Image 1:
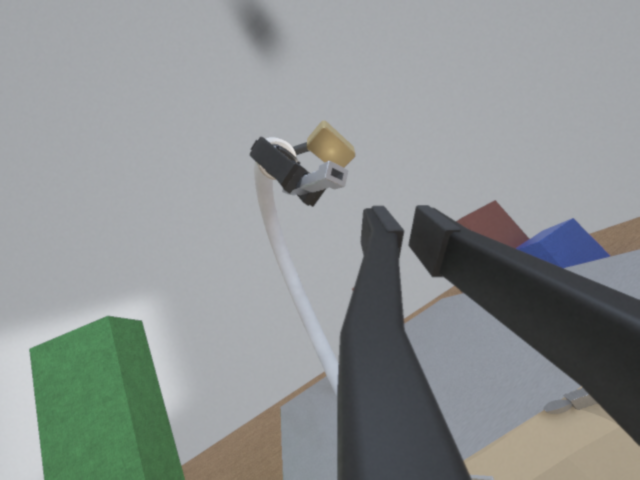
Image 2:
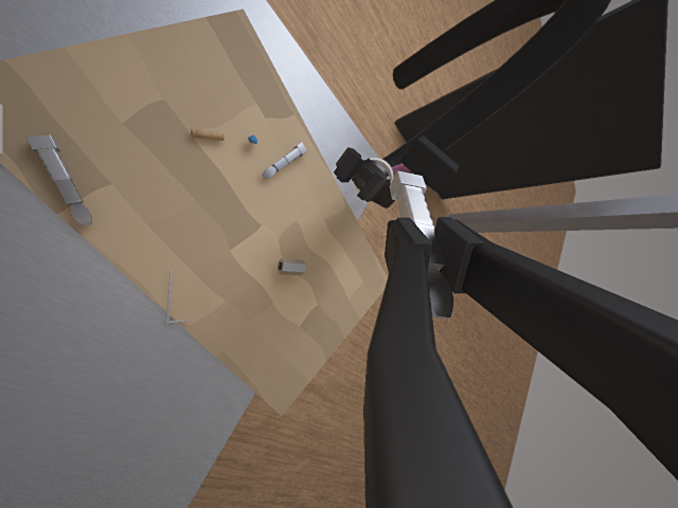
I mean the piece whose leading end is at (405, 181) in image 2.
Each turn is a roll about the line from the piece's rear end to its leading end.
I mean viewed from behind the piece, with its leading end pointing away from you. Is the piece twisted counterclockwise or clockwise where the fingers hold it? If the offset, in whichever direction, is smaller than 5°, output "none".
Clockwise
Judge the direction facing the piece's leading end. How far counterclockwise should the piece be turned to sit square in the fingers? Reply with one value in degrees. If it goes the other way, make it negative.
-13
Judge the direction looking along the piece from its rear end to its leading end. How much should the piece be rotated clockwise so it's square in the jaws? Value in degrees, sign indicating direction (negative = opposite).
-13
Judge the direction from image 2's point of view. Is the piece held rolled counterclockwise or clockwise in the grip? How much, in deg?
13° clockwise
